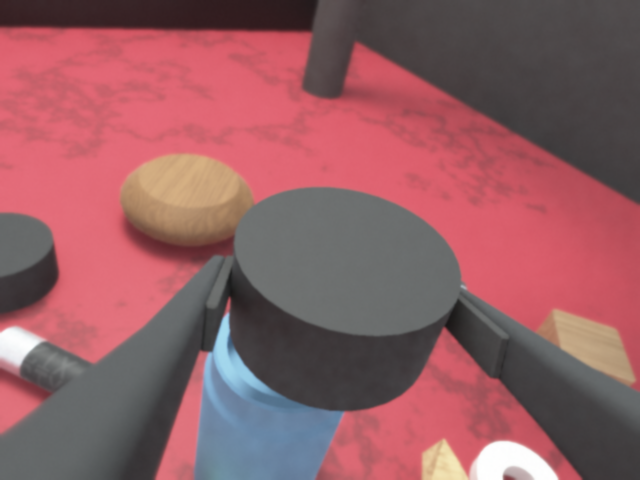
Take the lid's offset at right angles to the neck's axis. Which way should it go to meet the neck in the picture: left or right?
Left
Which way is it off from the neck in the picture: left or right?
Right
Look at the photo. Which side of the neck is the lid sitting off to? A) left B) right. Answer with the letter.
B
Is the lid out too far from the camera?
No
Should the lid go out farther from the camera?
Yes
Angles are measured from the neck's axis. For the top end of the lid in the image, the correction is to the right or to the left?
right
